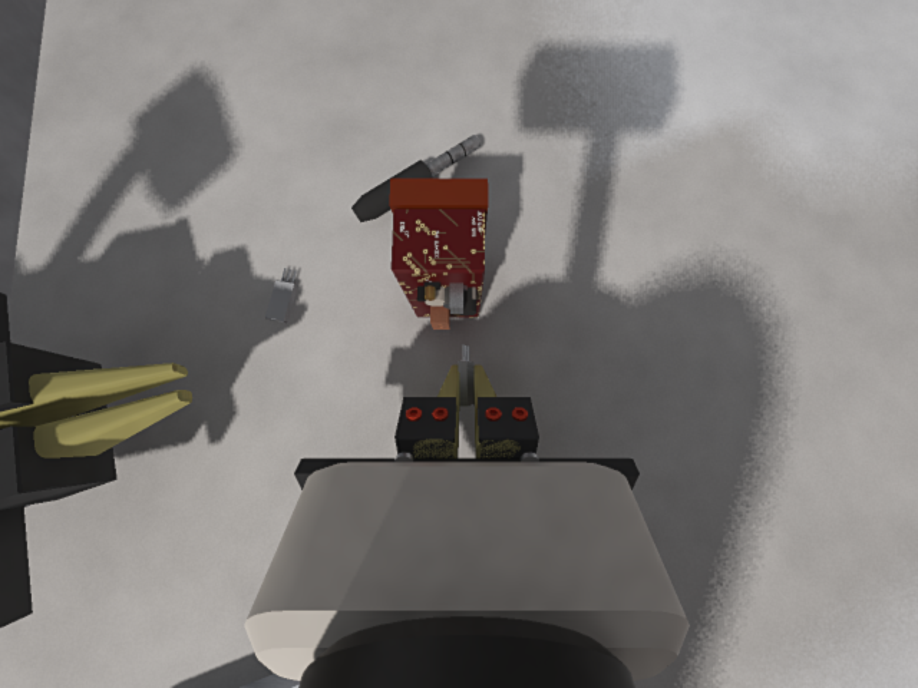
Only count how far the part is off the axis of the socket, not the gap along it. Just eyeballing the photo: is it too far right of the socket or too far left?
It's too far right.
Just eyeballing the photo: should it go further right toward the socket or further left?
It should go further left.
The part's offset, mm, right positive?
10.4 mm
